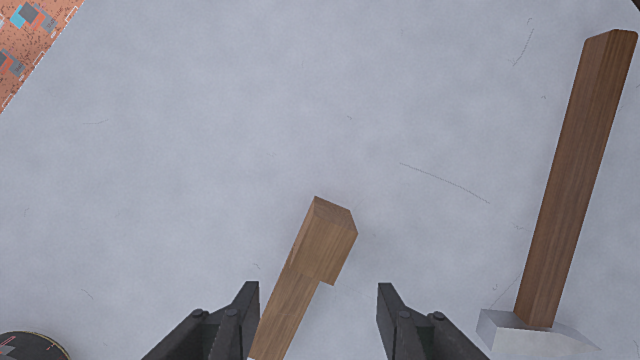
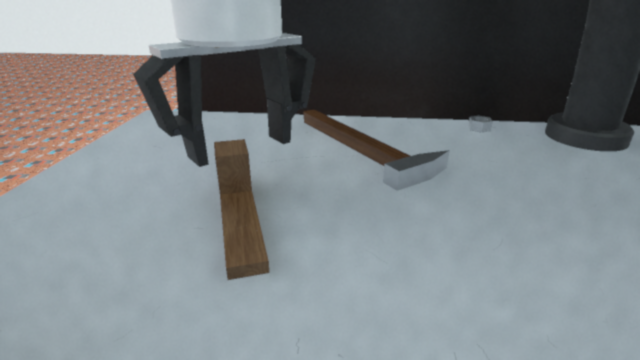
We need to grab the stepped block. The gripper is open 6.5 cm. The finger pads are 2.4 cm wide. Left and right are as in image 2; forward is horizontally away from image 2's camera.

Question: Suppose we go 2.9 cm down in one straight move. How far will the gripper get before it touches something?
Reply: All the way
